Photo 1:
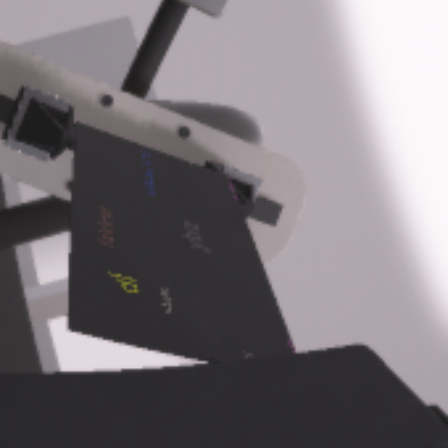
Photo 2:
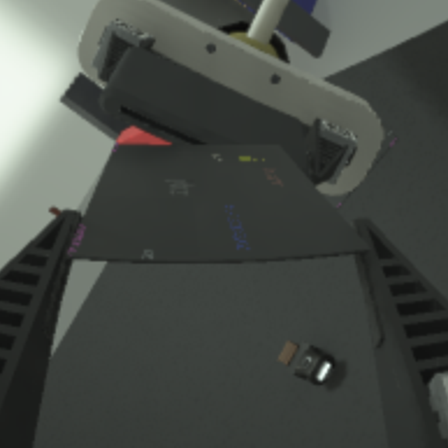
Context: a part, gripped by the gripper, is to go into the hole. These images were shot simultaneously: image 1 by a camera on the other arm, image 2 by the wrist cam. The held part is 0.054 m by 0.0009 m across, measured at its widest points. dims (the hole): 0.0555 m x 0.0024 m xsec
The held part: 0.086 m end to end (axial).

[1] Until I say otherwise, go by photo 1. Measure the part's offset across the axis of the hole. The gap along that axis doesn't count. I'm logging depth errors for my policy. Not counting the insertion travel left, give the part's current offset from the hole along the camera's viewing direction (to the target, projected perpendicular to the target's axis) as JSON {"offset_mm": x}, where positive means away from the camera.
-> {"offset_mm": -3}
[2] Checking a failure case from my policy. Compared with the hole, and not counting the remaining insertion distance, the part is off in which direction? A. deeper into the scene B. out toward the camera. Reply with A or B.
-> B
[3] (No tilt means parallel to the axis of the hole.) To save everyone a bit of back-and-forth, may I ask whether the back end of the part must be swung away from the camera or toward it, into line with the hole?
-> Away
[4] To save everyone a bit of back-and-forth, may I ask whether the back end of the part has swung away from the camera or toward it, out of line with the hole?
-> Toward
